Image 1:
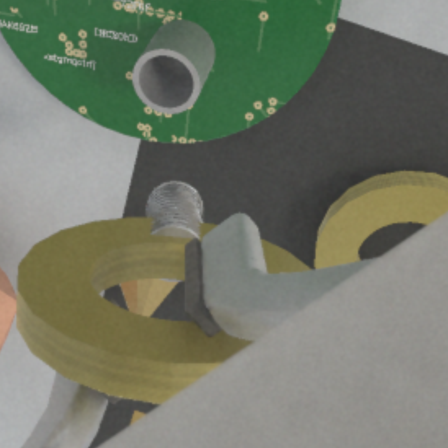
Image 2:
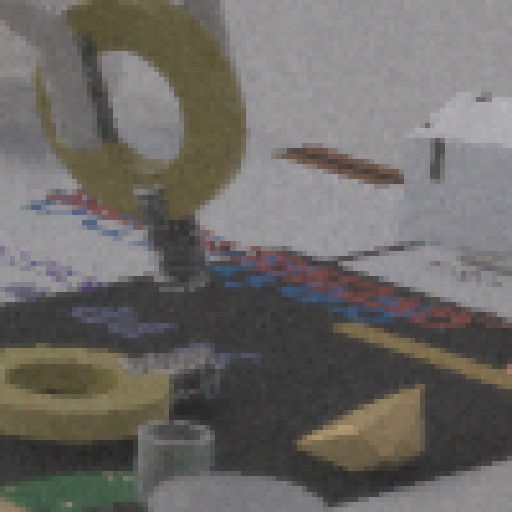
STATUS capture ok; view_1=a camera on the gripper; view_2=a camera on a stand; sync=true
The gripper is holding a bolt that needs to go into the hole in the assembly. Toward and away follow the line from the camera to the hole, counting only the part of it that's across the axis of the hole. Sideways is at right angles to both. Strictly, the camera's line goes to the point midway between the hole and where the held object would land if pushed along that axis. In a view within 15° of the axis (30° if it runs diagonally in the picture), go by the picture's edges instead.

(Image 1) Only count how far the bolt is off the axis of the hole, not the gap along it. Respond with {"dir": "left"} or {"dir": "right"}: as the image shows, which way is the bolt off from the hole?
{"dir": "right"}

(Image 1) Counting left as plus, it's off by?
-11.1 mm

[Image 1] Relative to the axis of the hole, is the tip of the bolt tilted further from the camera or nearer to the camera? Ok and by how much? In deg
16.4° further

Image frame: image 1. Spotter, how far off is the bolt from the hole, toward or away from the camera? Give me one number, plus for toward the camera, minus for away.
-7.8 mm

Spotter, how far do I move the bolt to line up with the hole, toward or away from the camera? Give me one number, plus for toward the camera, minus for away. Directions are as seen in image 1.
+7.8 mm

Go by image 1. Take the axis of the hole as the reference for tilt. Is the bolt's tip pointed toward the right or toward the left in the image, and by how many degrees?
Toward the left, 6.7°

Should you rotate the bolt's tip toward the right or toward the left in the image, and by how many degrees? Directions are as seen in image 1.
Toward the right, 6.7°
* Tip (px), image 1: (174, 206)
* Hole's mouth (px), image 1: (166, 82)
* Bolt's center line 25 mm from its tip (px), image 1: (173, 271)
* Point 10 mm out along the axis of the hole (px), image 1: (152, 106)
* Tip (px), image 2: (184, 281)
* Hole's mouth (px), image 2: (176, 433)
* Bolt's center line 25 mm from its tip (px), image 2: (150, 149)
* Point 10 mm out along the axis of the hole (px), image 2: (179, 378)
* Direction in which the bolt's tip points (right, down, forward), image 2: [0.25, 0.90, 0.37]
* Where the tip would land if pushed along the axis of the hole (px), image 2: (176, 409)
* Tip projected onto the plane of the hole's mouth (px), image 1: (202, 140)
